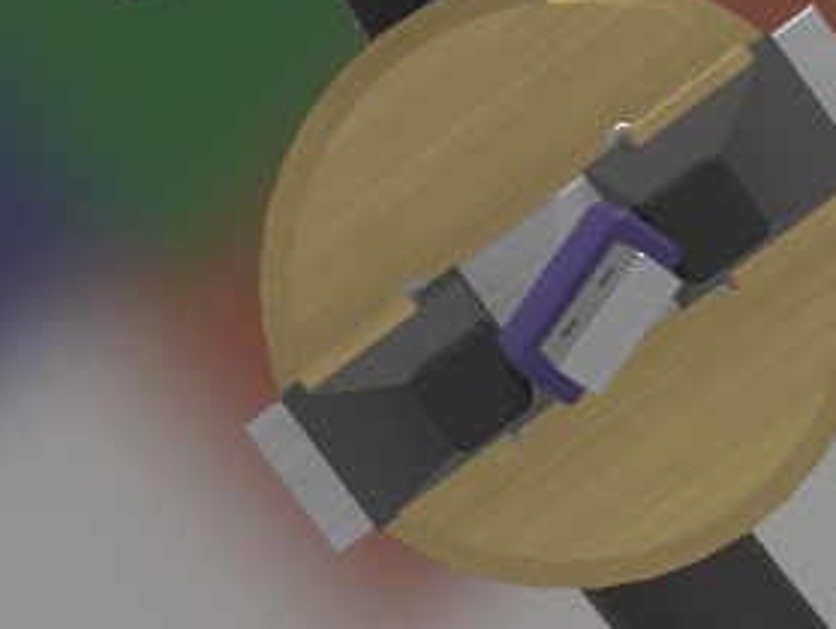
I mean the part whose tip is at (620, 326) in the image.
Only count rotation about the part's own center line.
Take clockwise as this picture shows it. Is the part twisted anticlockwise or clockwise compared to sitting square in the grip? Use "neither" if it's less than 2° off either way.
Anticlockwise
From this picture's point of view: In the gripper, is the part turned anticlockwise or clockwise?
Anticlockwise
